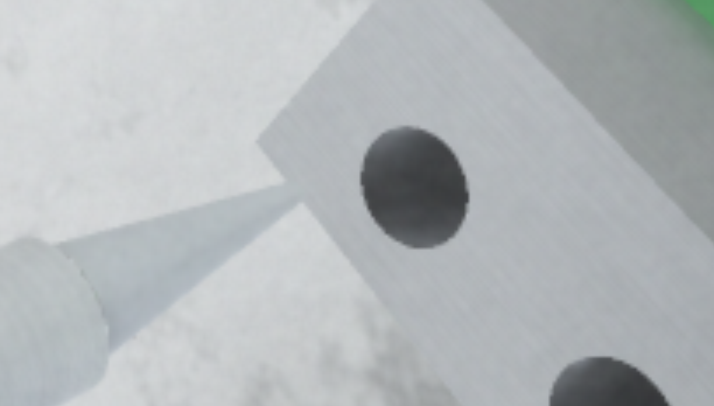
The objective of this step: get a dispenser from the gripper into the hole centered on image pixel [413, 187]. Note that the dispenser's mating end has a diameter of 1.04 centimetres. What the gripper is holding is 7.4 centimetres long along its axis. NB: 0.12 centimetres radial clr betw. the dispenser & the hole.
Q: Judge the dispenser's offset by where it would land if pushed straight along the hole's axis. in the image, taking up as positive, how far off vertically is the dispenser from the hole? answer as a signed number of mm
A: +1.3 mm

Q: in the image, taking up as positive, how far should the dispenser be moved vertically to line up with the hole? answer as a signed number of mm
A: -1.3 mm

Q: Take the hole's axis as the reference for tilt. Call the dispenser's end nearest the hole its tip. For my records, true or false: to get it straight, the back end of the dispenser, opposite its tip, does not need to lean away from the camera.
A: True

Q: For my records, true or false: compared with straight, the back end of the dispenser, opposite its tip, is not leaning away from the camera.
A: False

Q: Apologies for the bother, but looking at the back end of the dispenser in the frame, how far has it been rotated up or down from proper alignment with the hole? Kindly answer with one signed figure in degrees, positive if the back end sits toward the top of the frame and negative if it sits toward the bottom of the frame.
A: -13°

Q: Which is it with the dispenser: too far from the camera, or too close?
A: Too close to the camera, 10.5 mm.

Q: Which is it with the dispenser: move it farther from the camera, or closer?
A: Move it farther from the camera, 10.5 mm.
